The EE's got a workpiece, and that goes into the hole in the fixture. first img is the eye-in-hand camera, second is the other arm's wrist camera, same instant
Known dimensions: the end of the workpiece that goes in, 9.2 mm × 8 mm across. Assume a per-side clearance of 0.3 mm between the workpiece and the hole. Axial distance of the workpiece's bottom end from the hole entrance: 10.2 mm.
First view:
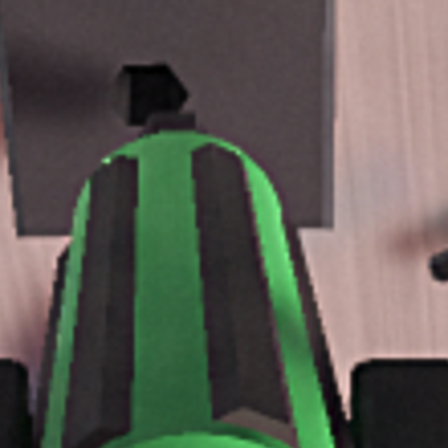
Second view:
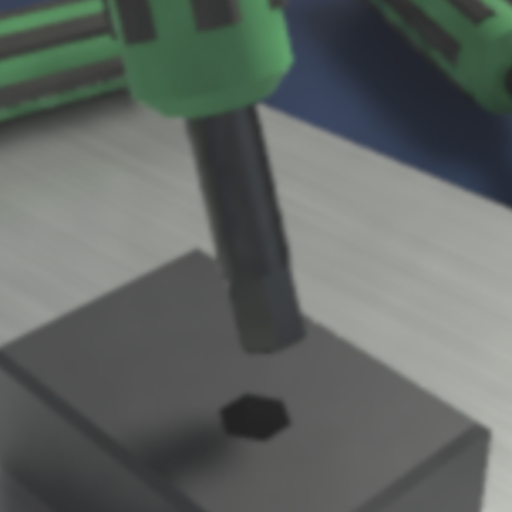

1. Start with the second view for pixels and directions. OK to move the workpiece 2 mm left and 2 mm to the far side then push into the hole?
No. That move goes the wrong way. Swing the workpiece's back end 14° right and 17° to the near side, pivoting on its tip. Move the workpiece 2 mm left and 2 mm to the near side. Then slide it straight in.
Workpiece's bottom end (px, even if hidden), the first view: (173, 145)
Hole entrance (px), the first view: (147, 95)
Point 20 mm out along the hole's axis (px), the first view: (144, 201)
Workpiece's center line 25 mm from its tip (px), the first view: (176, 206)
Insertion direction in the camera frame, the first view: [0.00, -0.62, 0.78]
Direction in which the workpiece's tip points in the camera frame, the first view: [-0.02, -0.29, 0.96]
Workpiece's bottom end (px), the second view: (273, 342)
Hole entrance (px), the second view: (255, 417)
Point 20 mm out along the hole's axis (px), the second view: (257, 288)
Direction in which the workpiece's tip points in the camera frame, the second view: [0.21, 0.95, 0.22]
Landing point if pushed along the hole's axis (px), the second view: (271, 405)
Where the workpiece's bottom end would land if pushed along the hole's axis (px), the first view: (174, 93)
